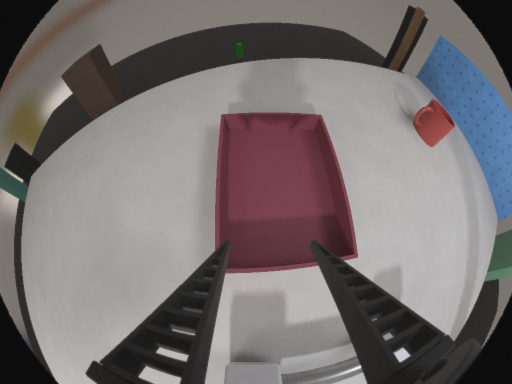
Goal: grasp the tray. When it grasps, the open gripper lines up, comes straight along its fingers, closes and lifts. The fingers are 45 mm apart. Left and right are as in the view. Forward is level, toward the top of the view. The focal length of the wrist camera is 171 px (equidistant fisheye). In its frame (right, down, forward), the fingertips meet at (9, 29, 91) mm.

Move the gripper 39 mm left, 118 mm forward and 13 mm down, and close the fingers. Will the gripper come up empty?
Yes

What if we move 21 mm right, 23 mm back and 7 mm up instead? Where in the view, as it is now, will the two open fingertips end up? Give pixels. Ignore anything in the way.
(269, 286) and (349, 278)

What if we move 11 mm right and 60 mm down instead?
(251, 249) and (300, 249)
